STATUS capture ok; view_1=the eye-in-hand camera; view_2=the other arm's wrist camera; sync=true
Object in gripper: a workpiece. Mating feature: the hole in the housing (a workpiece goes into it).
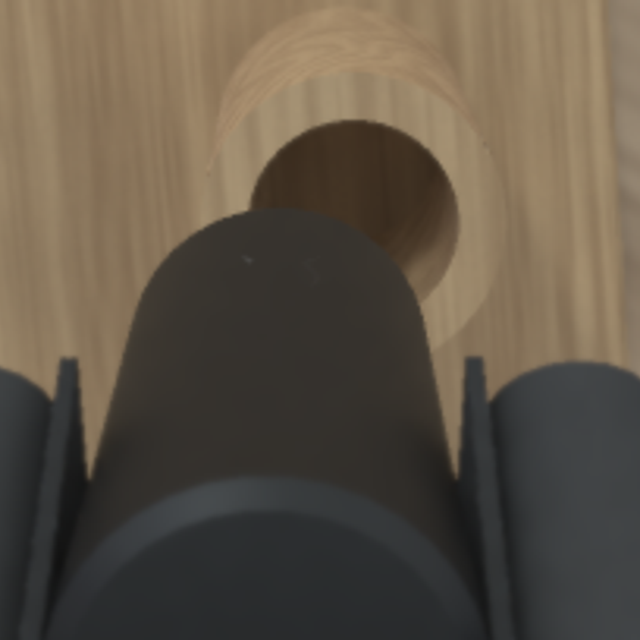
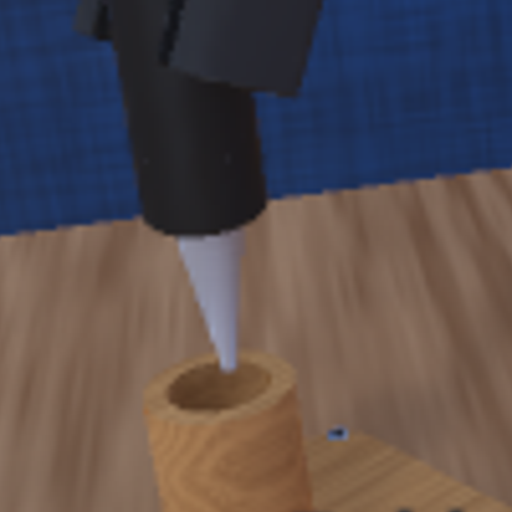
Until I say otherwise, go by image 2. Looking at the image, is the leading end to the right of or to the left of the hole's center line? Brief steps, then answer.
Leading end at (230, 367), hole at (218, 385)
Gap along the axis ≈ 5.5 mm
Pushed straight in, it lands at (234, 398)
Its miss has a component of 13.9 px to the right
Scale that way ≈ 6.38 px/mm
Offset = 13.9 / 6.38 = 2.2 mm
=> Right
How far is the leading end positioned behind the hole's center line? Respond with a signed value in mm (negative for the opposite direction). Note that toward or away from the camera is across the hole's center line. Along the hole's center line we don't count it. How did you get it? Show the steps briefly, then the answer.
Image 2: leading end at (230, 367), hole at (218, 385)
Image 1: leading end at (282, 238), hole at (353, 224)
Let g be the gap along the axis, d the offset away from image 2's camera, and s the offset to the right in image 2
s ≈ 2.2 mm
In image 2 it looks 2.4 mm out along the axis: 0.89 g + 0.46 d = 2.4
In image 1 it looks -5.5 mm across the axis (right is positive): 0.85 d - 0.53 s = -5.5
Solving: g = 5.3 mm, d = -5.1 mm
=> -5.1
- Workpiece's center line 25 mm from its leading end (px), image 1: (278, 343)
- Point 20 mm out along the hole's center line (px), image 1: (361, 297)
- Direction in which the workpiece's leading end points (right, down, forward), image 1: [-0.02, -0.15, 0.99]
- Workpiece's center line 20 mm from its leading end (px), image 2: (212, 251)
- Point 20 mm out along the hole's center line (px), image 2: (200, 272)
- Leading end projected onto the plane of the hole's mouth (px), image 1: (283, 220)
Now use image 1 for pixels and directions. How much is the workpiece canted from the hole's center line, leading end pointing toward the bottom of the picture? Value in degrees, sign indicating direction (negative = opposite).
0
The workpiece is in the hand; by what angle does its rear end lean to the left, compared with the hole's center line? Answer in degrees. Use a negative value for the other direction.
0
